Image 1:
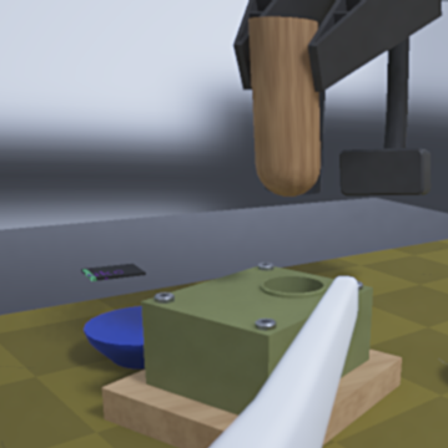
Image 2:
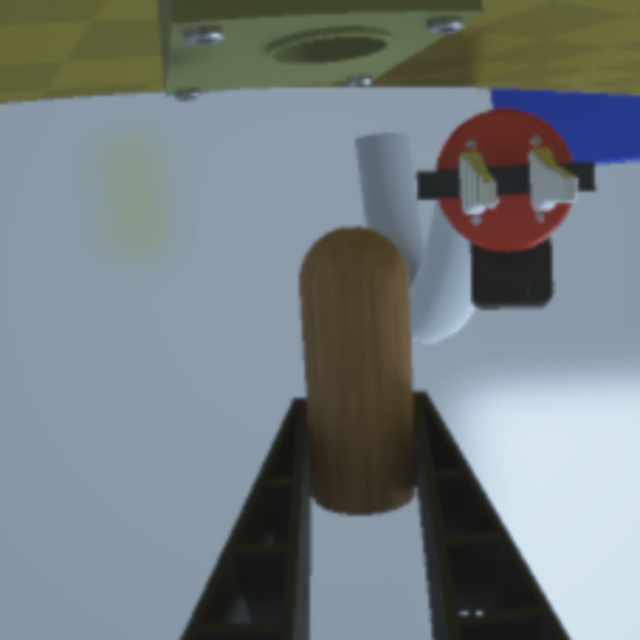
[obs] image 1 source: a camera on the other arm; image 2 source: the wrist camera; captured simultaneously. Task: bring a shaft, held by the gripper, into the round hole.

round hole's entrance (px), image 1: (293, 284)
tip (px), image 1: (289, 196)
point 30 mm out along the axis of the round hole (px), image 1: (295, 209)
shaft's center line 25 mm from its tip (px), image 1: (286, 125)
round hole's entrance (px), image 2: (330, 51)
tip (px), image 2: (350, 226)
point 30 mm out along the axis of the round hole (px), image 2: (346, 198)
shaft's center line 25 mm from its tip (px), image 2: (357, 344)
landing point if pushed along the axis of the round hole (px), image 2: (331, 57)
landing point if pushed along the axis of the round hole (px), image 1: (288, 288)
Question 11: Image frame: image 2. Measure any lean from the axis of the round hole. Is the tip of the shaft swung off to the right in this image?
Yes.
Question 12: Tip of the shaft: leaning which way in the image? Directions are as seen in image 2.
Right
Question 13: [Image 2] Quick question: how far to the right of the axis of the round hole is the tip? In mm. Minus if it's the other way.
0.1
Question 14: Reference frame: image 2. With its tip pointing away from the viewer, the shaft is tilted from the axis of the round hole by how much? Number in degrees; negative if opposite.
0
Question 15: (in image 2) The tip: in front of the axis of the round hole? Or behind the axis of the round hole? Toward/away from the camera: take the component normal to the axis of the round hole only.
behind
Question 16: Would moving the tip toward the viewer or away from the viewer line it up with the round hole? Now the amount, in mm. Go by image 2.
toward, 6.7 mm
